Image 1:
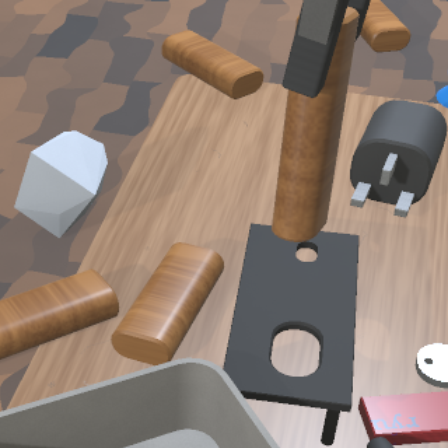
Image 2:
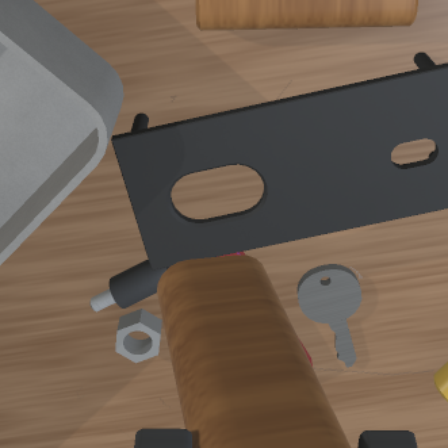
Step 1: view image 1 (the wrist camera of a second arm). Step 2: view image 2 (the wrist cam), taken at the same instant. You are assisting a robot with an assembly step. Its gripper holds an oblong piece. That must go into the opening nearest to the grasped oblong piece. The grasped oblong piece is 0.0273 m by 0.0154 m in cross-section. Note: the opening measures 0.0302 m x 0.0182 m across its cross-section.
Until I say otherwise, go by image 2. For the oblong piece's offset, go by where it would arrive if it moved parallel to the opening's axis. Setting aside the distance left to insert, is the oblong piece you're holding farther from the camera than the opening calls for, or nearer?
Nearer
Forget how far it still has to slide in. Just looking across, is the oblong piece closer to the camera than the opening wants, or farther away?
closer
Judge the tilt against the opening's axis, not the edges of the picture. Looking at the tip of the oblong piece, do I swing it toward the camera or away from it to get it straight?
Toward
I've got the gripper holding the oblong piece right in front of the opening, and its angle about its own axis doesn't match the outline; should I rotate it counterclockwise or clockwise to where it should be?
Rotate it 14° counterclockwise.
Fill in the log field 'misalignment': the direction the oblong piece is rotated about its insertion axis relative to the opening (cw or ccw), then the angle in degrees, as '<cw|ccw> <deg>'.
cw 14
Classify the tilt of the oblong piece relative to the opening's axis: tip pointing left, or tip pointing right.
left
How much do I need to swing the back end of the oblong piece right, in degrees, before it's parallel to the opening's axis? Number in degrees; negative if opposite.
-11
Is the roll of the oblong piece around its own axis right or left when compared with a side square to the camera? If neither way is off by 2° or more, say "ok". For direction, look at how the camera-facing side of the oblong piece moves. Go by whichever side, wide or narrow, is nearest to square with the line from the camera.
right
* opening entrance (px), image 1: [296, 348]
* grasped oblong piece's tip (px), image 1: [299, 228]
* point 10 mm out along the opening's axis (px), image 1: [299, 328]
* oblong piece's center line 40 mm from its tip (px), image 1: [315, 108]
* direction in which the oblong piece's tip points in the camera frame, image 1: [-0.05, 0.82, 0.57]
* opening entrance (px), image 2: [217, 195]
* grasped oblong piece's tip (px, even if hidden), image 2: [211, 282]
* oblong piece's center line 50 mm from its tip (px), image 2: [262, 431]
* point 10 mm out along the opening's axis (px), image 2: [217, 211]
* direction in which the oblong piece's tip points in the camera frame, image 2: [-0.23, -0.28, 0.93]
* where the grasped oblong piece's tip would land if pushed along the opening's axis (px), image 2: [214, 180]
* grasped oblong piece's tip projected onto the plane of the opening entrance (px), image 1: [282, 345]
